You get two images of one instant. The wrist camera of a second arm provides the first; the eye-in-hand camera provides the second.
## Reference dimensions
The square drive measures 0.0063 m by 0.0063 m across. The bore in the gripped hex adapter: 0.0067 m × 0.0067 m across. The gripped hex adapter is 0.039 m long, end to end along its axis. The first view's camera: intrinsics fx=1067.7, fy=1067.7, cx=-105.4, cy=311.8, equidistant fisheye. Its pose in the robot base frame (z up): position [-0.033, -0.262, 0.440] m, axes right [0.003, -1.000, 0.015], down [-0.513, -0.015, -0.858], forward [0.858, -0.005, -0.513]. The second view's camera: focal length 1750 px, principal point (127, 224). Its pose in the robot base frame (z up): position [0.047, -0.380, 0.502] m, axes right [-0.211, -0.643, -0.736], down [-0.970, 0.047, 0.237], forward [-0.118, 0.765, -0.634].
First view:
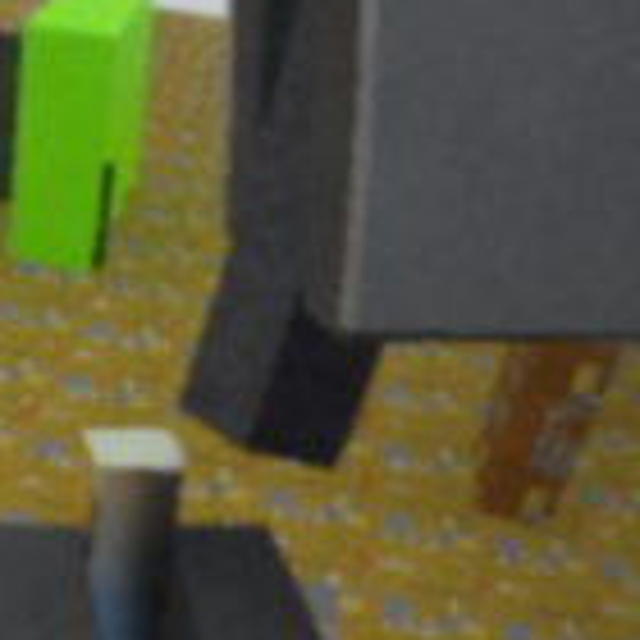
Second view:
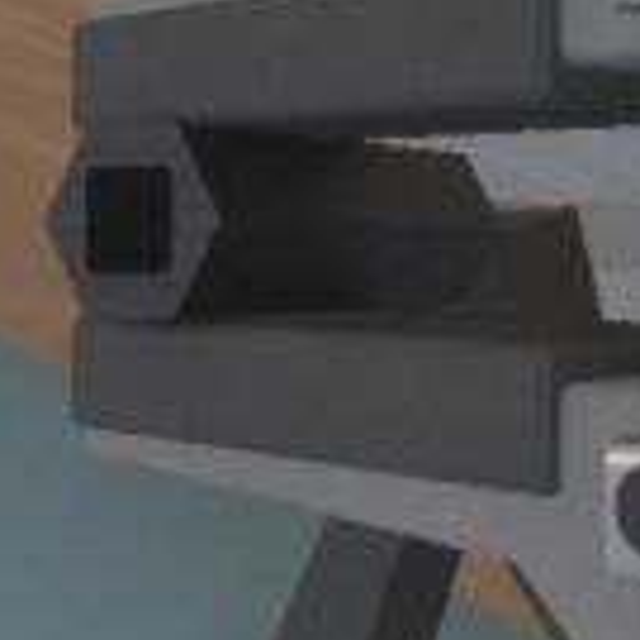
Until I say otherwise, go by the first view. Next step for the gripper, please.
Swing the gripped hex adapter's rear end 11 degrees left and 4 degrees towards the camera, pivoting on its leading end. Twist it 3 degrees counterclockwise, as seen from its rear end. Move the gripped hex adapter 8.9 mm left and 3.4 mm towards the camera. Then guide it straight on.
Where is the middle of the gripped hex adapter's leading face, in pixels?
(264, 429)
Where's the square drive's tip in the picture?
(134, 447)
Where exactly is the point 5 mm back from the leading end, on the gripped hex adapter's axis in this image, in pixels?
(287, 364)
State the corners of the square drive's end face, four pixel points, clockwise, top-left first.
(81, 428), (167, 430), (189, 467), (97, 466)
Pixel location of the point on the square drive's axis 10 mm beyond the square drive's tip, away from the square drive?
(151, 309)
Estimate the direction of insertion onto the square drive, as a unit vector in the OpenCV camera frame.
[-0.04, 0.96, 0.29]
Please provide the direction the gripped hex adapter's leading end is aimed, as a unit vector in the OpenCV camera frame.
[-0.23, 0.93, 0.28]
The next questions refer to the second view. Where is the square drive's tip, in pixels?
(348, 238)
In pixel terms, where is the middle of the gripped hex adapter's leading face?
(427, 229)
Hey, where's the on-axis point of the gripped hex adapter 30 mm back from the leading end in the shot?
(213, 222)
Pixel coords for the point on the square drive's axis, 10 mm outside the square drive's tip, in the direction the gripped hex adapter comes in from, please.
(265, 238)
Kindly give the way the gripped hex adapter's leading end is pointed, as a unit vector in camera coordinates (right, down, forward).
[0.61, 0.02, 0.80]
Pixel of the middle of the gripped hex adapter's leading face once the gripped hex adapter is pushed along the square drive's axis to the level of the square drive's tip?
(438, 229)
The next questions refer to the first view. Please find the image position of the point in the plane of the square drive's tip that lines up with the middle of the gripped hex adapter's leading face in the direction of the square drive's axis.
(260, 447)
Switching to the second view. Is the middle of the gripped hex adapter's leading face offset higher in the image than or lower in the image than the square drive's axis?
higher
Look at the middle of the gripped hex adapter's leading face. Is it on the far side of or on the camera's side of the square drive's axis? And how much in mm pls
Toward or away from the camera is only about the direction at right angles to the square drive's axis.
camera's side, 9.5 mm
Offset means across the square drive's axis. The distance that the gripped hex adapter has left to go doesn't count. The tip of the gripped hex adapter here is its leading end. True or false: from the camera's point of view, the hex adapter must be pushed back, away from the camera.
True
